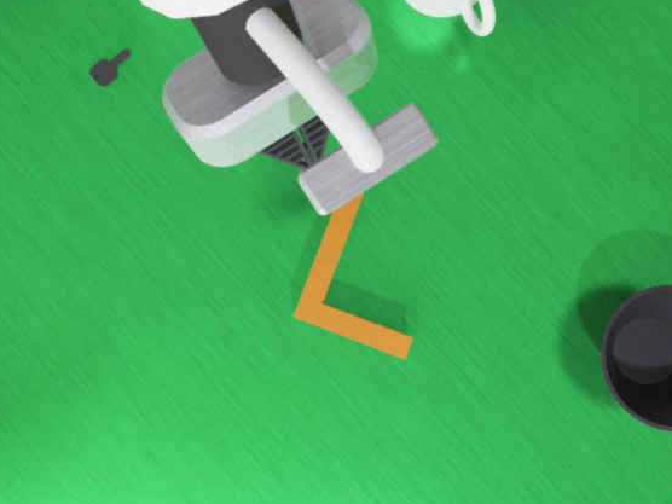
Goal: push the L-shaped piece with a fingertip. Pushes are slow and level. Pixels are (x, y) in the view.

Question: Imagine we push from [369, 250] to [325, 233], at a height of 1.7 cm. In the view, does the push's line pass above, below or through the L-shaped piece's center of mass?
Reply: Above it

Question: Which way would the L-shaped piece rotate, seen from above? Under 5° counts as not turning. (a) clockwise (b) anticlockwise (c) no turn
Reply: b
